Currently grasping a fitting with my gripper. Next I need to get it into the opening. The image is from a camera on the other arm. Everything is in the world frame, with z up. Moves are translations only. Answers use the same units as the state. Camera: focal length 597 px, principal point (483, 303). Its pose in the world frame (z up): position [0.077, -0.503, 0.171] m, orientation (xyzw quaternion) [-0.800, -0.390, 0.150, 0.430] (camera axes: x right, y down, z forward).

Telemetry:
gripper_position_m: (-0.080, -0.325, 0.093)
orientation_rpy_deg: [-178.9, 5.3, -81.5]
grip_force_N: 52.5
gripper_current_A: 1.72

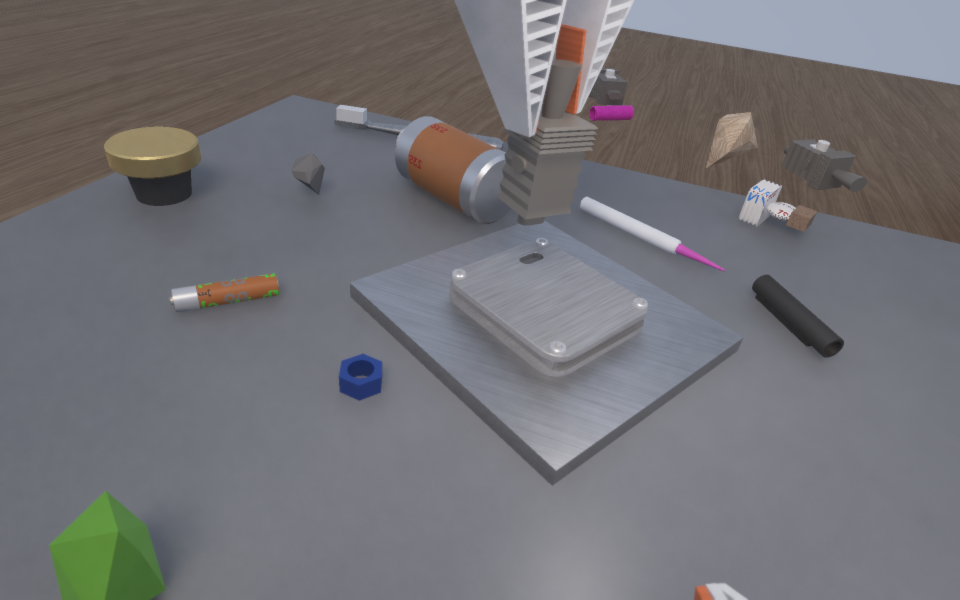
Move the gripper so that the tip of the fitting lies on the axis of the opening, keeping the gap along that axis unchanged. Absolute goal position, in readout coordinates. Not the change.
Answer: (-0.090, -0.309, 0.093)

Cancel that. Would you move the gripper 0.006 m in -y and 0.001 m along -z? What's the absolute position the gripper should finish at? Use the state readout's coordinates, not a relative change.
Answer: (-0.080, -0.331, 0.092)

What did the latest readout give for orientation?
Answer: [-178.9, 5.3, -81.5]
